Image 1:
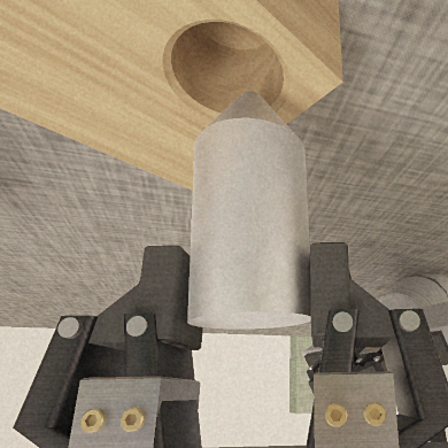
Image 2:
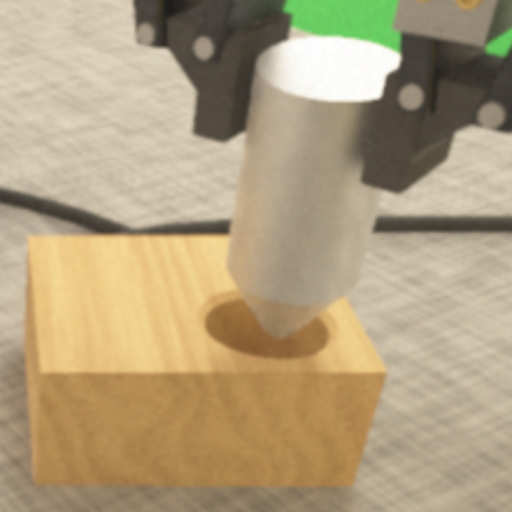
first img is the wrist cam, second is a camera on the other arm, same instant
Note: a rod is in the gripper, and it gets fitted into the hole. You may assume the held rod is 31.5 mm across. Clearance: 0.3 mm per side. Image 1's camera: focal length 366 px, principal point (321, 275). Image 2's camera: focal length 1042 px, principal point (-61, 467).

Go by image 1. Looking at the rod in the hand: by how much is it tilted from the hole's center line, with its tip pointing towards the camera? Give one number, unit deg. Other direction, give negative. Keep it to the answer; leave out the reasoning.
+4
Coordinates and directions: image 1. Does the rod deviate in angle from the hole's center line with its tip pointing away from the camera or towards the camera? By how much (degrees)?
Towards, 4°
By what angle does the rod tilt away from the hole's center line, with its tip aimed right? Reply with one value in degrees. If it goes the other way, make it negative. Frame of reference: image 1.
-3
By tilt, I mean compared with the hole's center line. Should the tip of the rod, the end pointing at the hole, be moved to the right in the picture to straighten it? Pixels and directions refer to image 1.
Yes
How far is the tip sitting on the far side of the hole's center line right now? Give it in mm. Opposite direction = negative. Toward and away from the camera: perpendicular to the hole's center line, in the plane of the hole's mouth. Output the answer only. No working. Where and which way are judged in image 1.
+4
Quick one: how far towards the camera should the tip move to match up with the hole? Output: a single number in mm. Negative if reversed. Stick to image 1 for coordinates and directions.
+4
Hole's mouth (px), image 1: (228, 80)
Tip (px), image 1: (251, 99)
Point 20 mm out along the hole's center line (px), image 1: (224, 135)
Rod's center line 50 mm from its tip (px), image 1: (251, 255)
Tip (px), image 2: (278, 330)
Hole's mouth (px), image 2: (267, 321)
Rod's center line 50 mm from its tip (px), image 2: (316, 147)
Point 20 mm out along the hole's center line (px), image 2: (282, 252)
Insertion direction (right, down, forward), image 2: [0.01, 0.78, 0.63]
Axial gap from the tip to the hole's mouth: 2 mm
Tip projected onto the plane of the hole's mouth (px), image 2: (277, 337)
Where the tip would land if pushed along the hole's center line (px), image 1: (251, 93)
